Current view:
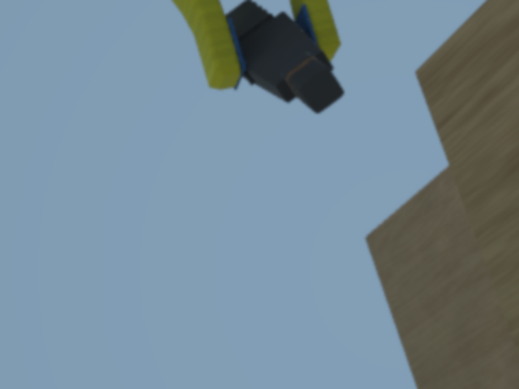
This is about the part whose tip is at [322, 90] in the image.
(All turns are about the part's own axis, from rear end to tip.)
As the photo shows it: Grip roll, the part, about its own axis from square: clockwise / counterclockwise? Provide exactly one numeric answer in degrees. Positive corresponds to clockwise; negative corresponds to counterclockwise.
-26
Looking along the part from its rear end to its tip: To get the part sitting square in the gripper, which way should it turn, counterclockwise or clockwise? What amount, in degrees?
counterclockwise, 26°
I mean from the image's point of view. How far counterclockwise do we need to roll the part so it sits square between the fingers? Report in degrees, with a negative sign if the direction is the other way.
-26
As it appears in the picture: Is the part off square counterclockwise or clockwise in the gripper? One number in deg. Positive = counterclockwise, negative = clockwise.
+26
